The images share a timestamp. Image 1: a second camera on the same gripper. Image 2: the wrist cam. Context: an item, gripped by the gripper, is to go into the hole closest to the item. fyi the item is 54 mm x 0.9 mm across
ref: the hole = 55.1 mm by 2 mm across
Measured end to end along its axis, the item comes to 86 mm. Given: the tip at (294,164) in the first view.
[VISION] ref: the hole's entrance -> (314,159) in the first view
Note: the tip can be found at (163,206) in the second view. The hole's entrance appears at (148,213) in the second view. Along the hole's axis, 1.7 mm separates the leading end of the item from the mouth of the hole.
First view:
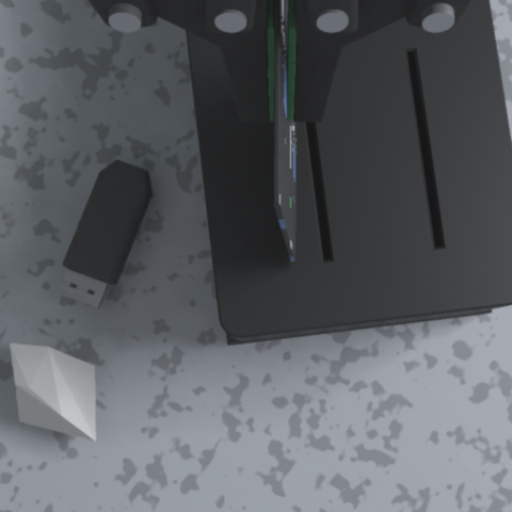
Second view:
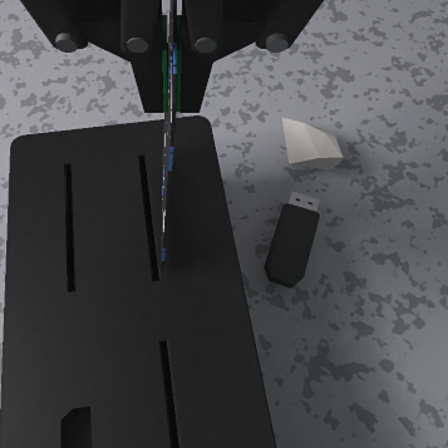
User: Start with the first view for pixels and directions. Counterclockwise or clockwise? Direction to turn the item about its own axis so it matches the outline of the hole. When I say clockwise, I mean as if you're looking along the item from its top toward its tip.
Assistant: counterclockwise

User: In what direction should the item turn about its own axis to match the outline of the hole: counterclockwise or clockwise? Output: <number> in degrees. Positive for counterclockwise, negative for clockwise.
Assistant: +7

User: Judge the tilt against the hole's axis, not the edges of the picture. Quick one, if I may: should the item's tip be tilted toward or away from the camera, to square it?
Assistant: Toward

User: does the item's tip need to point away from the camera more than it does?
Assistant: no

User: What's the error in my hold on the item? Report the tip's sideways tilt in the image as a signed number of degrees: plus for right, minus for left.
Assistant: 4°

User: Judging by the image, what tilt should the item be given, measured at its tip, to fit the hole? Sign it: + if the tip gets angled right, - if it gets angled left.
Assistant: -4°

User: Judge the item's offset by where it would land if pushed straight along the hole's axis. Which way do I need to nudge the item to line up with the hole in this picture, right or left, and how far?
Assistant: Right, 5.1 mm

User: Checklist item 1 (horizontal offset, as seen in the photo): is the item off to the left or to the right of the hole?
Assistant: Left

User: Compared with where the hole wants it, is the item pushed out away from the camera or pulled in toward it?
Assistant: Pulled in

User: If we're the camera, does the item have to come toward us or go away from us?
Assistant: away from us
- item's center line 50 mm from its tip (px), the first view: (286,104)
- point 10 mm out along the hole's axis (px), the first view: (317,149)
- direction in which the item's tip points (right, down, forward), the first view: [0.05, 0.08, 1.00]
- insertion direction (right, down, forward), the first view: [-0.02, 0.09, 1.00]
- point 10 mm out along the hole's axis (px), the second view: (147,199)
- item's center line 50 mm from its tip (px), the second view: (168,118)
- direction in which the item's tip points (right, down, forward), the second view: [-0.05, 0.48, 0.87]
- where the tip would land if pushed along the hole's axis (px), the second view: (163,208)
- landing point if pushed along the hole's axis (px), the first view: (293,166)

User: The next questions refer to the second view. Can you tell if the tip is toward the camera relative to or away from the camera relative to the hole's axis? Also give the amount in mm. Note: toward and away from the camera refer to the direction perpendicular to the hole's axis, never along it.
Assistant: away, 1.2 mm

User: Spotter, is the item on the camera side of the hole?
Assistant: No
